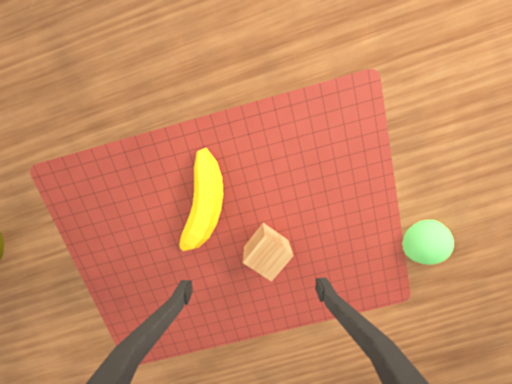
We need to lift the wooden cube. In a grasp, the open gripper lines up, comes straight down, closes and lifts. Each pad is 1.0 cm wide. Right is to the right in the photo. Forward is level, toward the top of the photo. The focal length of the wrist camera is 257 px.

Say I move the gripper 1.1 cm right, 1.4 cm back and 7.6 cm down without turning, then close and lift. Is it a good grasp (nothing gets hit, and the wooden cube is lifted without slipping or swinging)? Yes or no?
Yes

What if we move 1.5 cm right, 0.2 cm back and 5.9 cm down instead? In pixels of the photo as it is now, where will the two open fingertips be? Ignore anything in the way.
[222, 249] and [315, 248]

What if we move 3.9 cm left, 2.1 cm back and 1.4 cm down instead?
[147, 299] and [259, 296]

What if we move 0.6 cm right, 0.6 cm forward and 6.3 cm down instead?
[213, 240] and [306, 238]

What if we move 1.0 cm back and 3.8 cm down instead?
[203, 269] and [304, 267]

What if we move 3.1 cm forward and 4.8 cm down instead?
[202, 220] and [304, 218]

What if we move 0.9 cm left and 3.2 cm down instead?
[189, 263] and [295, 261]

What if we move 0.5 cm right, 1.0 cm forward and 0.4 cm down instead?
[200, 269] and [322, 267]
